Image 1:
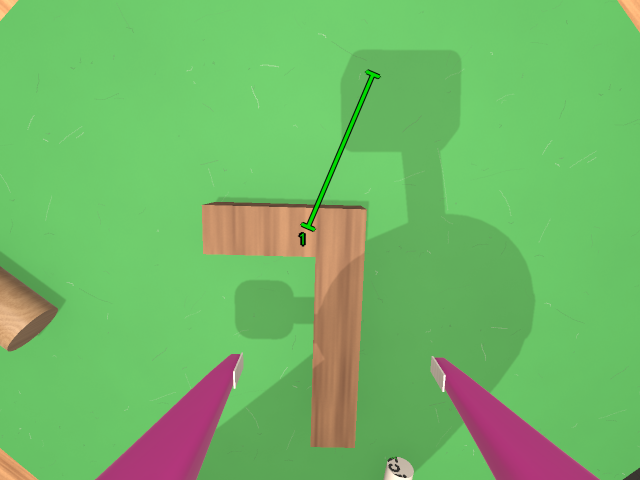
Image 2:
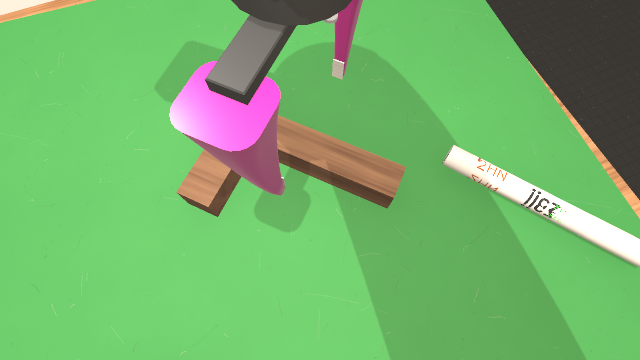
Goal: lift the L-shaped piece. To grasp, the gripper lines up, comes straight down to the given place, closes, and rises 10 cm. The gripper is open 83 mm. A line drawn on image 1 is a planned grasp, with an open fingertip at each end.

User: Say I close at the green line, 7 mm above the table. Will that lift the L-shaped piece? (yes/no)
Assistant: no
